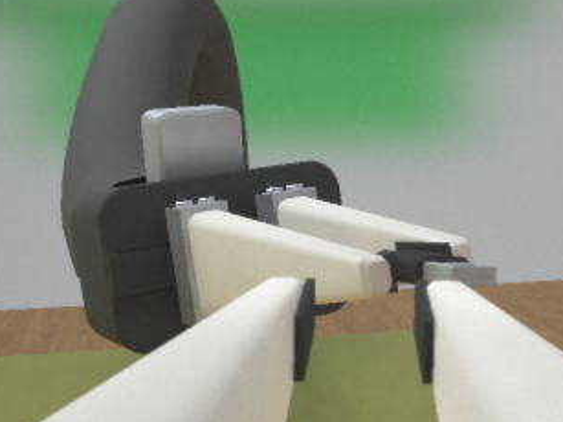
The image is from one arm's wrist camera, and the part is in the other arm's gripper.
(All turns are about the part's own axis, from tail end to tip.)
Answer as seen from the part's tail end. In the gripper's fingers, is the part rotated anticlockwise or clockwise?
anticlockwise
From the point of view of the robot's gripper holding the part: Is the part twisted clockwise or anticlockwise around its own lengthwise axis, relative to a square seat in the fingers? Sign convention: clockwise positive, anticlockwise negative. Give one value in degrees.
-11
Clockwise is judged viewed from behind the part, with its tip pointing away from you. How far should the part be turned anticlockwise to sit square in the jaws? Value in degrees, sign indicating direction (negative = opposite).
-11
